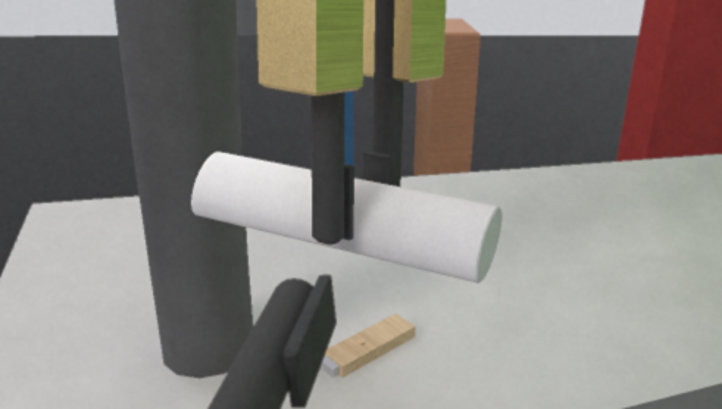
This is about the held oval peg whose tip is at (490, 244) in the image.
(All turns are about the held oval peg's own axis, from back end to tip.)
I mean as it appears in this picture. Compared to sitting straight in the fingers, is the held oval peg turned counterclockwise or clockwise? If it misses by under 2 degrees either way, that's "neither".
Clockwise
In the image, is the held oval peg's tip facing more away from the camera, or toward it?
Toward
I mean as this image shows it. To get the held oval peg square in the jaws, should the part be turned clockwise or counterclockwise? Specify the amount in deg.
32 degrees counterclockwise
